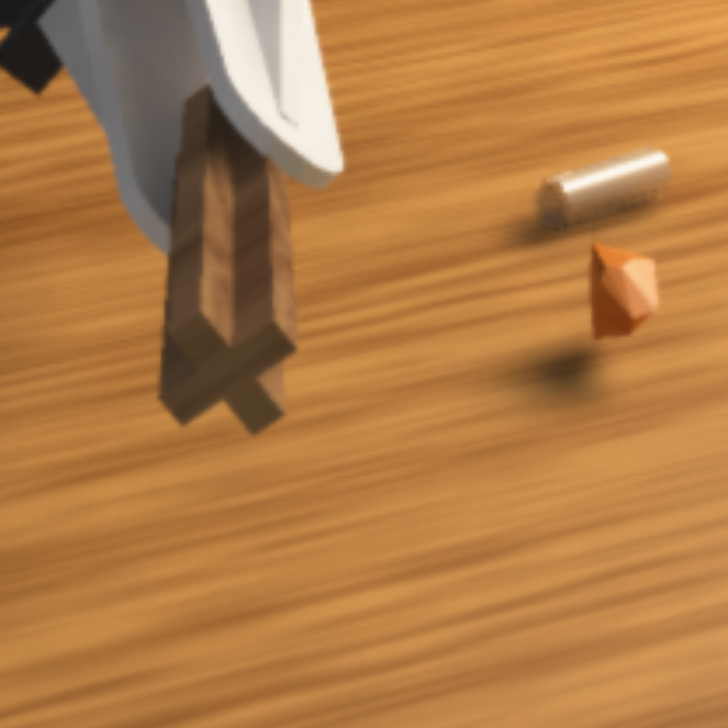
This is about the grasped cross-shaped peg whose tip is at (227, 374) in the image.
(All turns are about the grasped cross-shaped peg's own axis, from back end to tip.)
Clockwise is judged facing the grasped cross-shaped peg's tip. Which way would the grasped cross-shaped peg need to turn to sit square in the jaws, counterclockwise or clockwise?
counterclockwise
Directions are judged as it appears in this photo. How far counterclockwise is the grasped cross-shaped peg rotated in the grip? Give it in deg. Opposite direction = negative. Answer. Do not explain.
-11.8
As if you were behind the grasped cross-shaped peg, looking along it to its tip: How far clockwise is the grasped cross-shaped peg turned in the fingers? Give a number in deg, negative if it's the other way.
-11.8
